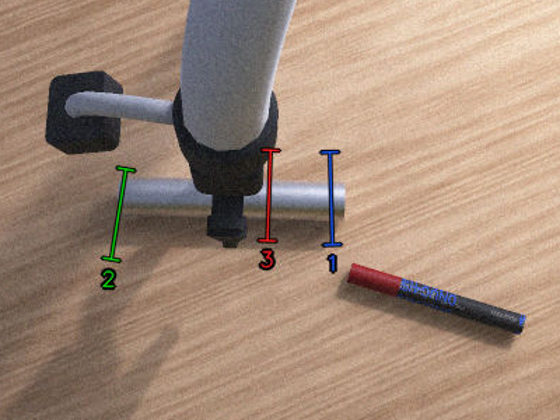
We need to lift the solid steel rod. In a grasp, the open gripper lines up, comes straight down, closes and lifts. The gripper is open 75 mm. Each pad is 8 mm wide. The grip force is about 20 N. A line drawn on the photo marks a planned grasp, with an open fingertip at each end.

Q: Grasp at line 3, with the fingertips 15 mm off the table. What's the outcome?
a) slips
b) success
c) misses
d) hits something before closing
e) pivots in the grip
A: e
